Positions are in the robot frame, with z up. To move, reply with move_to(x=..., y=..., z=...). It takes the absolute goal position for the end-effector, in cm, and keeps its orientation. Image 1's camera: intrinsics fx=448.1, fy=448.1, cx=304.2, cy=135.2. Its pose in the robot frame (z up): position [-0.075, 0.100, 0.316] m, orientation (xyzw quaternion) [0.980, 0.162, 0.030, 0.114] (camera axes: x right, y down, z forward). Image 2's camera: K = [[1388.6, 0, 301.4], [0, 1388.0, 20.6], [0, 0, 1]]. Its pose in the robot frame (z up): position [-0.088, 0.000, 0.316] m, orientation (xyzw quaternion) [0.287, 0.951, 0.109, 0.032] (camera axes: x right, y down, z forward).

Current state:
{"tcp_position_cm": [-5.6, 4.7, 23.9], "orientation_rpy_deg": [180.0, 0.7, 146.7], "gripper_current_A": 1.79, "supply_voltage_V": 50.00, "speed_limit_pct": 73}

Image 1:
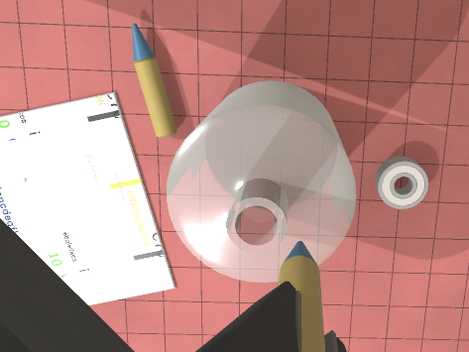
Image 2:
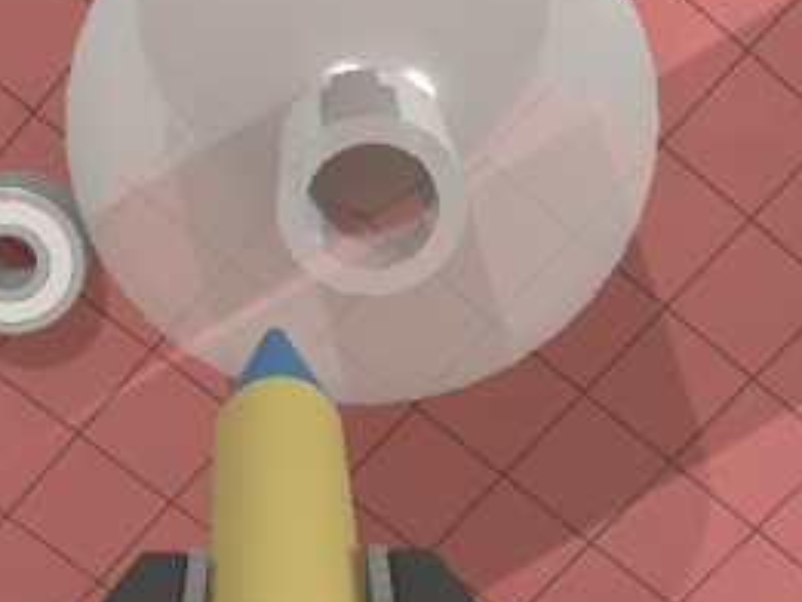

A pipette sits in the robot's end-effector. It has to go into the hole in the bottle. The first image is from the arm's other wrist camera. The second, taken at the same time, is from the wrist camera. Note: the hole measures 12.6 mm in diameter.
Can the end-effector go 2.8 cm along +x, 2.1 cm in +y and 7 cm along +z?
move_to(x=-2.8, y=6.8, z=30.9)
